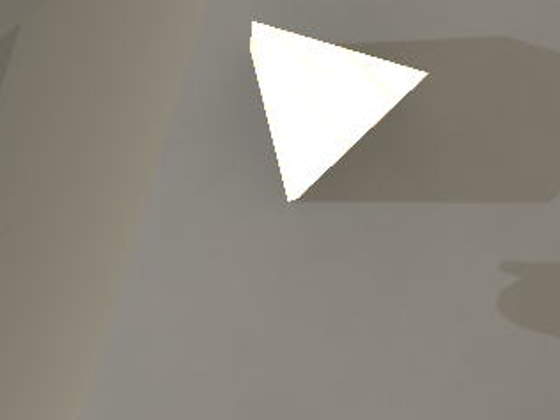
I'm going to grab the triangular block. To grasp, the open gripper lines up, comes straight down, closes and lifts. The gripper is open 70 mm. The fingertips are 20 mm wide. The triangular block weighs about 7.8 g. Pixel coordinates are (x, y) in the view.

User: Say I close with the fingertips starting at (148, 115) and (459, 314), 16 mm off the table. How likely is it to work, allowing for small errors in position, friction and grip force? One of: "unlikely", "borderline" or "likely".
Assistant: borderline
